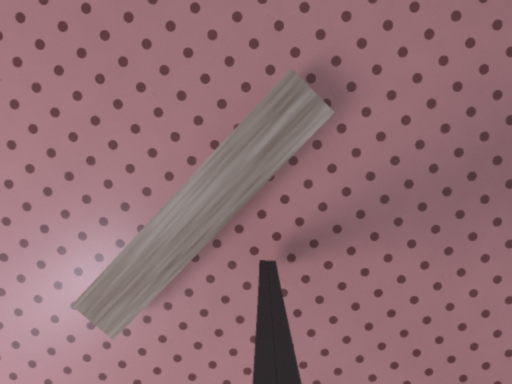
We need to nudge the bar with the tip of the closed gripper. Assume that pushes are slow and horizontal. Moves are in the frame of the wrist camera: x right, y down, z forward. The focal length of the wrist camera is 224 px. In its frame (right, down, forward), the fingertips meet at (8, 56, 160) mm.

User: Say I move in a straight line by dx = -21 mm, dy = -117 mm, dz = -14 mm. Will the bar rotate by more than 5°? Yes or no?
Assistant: Yes

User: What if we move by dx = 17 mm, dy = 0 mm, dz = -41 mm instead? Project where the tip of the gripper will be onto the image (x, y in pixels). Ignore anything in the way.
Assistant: (303, 296)
